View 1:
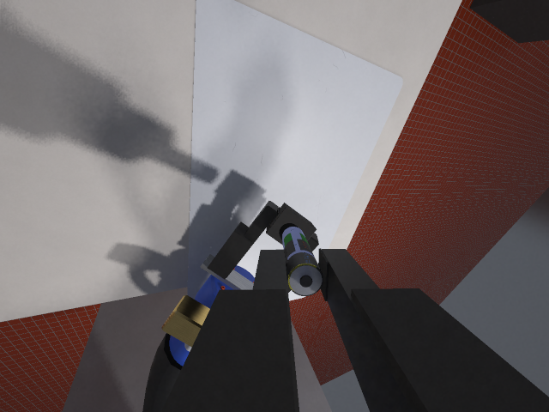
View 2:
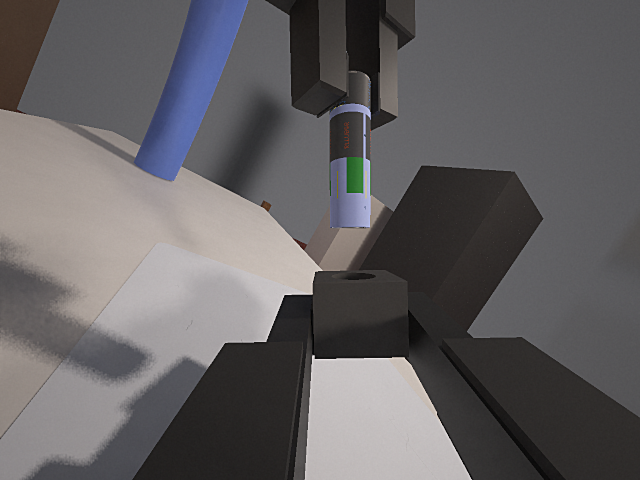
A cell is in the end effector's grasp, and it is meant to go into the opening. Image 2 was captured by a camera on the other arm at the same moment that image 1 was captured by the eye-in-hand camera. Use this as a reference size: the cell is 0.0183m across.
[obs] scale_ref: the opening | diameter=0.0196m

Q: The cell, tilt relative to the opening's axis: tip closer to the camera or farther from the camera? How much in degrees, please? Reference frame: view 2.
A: farther, 1°

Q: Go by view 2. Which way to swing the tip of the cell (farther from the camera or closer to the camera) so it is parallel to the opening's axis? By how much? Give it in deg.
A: closer, 1°

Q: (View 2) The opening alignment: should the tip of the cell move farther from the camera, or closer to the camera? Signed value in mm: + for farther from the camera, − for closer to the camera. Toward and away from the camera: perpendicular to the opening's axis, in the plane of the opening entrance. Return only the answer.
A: -3

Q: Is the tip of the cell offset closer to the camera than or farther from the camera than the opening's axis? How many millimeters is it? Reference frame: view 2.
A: farther, 3 mm

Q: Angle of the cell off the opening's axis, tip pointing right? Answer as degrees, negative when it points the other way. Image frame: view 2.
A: -1

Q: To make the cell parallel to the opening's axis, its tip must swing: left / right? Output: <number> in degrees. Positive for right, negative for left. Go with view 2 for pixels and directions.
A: +1

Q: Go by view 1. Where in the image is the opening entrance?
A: (289, 233)

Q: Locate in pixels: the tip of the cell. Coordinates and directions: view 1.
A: (292, 237)

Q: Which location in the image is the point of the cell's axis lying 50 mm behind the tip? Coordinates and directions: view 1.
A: (301, 266)

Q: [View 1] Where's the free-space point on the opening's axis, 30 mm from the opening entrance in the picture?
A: (292, 244)

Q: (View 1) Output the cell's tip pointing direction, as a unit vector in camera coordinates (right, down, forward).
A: [-0.01, -0.18, 0.98]

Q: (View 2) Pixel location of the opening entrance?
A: (353, 275)

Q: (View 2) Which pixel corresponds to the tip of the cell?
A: (349, 228)

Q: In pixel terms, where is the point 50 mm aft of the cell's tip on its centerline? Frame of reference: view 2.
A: (349, 117)

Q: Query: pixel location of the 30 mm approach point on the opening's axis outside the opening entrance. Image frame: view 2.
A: (351, 208)

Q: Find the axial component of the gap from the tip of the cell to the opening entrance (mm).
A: 21 mm

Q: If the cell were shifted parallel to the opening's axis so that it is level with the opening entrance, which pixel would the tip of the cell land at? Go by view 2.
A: (350, 274)

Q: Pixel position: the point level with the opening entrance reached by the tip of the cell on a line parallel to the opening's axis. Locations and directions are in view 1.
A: (290, 230)

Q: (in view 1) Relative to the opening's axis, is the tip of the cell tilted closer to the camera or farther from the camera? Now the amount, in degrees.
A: closer, 2°

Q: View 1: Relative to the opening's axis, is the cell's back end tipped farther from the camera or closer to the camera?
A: farther
